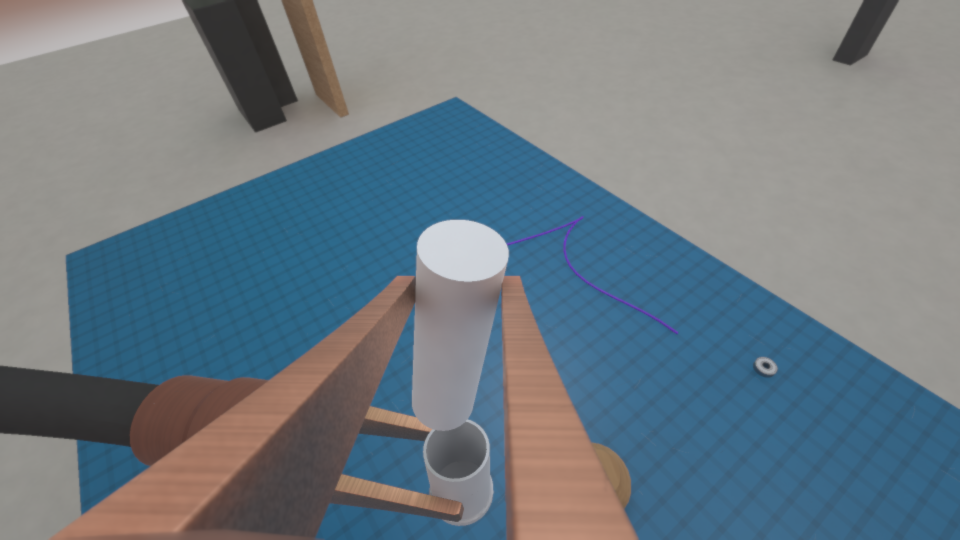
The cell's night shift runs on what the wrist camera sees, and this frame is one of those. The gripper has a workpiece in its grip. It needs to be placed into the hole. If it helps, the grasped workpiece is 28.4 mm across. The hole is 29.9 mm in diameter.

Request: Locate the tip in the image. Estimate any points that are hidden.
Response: (442, 402)

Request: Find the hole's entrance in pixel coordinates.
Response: (456, 448)

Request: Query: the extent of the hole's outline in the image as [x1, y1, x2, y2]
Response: [426, 420, 486, 478]

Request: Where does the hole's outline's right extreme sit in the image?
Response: (486, 442)

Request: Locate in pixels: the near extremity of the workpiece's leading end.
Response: (445, 428)

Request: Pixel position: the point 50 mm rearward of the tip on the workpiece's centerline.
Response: (451, 337)

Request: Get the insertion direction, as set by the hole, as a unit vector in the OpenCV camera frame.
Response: [0.03, 0.77, 0.64]

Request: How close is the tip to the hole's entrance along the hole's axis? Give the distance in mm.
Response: 28.2 mm

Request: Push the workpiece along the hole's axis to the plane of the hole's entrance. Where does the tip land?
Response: (447, 434)

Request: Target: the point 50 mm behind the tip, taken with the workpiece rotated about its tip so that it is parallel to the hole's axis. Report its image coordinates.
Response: (432, 328)

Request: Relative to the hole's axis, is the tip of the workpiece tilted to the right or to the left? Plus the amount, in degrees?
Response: left, 8°

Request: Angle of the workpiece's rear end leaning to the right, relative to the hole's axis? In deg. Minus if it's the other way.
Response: 8

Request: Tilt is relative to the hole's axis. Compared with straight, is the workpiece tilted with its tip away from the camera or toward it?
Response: It's tilted with its tip away from the camera.

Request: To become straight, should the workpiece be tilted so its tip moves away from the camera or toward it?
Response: It should be tilted so its tip moves toward the camera.

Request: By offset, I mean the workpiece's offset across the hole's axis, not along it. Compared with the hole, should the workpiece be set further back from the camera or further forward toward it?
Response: Further forward
